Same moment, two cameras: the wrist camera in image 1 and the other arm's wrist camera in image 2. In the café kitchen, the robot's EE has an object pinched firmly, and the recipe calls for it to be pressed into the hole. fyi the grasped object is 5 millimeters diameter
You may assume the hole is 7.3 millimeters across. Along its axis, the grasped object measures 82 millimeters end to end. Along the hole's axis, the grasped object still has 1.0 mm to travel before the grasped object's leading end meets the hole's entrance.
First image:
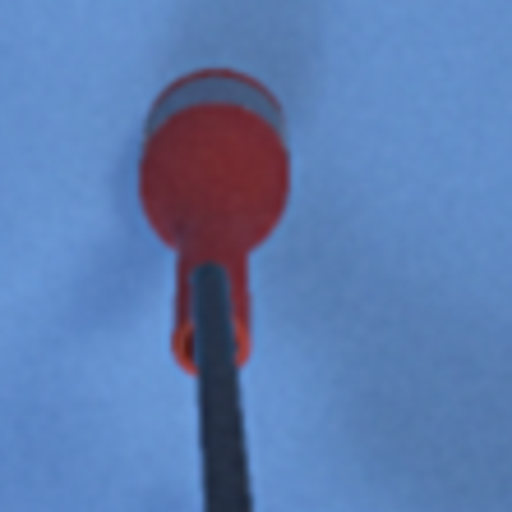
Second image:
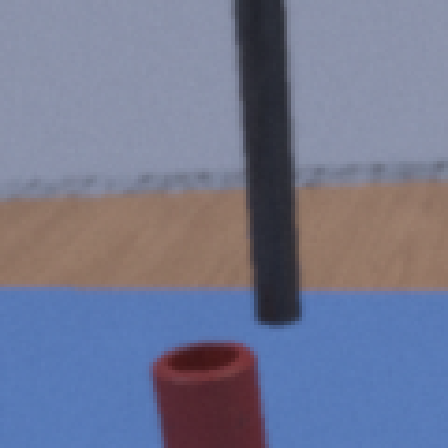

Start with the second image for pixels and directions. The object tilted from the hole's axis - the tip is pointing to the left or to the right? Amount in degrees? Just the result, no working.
left, 3°
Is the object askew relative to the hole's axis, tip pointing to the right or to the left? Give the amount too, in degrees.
left, 3°
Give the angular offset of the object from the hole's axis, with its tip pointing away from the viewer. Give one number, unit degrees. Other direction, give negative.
1
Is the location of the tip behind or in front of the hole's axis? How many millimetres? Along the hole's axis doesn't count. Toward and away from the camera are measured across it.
behind, 6.7 mm
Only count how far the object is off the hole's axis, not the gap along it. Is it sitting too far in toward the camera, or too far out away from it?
Too far out away from it
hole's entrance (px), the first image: (211, 347)
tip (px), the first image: (209, 279)
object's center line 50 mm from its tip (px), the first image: (226, 491)
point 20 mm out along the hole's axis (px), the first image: (209, 428)
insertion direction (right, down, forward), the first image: [0.07, -0.59, 0.81]
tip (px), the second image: (278, 317)
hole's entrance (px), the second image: (203, 358)
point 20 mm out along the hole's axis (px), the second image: (174, 157)
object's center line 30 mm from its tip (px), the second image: (260, 16)
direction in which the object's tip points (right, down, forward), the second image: [0.03, 0.89, 0.45]
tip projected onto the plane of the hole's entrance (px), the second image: (279, 327)
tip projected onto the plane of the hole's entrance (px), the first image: (209, 275)
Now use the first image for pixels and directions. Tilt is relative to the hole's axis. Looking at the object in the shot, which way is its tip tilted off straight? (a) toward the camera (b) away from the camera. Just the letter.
b
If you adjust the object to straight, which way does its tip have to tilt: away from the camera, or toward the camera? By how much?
Toward the camera, 2 degrees
